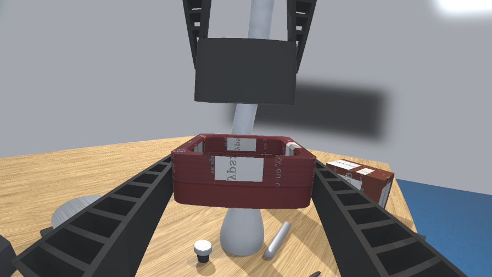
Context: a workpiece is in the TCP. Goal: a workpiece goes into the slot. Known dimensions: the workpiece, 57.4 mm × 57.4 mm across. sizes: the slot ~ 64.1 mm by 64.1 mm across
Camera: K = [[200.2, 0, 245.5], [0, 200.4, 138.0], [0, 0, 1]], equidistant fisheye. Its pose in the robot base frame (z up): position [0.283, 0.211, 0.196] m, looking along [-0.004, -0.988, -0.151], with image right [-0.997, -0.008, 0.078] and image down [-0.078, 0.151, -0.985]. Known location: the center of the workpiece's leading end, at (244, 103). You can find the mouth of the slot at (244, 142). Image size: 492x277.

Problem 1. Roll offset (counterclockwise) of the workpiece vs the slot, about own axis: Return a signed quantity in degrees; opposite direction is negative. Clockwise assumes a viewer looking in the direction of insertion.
0.0

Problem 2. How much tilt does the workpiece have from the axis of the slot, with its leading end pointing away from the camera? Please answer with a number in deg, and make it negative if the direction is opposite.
0.0

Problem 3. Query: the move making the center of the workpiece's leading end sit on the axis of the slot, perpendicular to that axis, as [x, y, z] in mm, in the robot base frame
[-0.6, -1.7, 0.0]

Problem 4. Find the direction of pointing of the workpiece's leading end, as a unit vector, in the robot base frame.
[-0.04, -0.01, -1.00]

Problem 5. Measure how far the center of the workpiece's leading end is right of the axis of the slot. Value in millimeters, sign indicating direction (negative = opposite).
-1

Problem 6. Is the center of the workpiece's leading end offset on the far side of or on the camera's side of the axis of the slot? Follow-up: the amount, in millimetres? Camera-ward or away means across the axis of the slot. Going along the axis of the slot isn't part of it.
Unclear from this view: somewhere between 11 mm to the camera's side and 6 mm to the far side. I'd look again from closer, or from another side.
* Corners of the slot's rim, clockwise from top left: (186, 150), (207, 134), (281, 137), (301, 155)
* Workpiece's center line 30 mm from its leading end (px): (246, 60)
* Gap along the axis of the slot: 28 mm
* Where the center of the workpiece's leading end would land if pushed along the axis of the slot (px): (243, 143)
